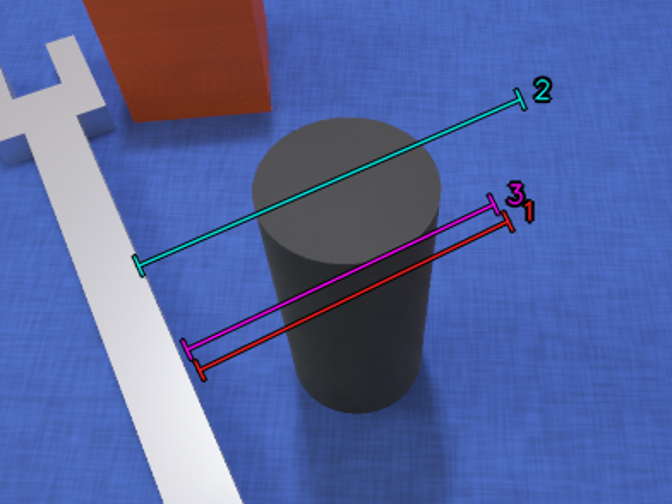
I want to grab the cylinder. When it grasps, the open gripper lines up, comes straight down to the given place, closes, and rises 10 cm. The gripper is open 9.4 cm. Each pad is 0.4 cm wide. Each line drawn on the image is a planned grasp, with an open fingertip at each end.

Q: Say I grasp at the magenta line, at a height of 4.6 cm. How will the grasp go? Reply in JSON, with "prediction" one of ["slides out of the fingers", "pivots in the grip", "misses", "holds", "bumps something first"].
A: {"prediction": "holds"}
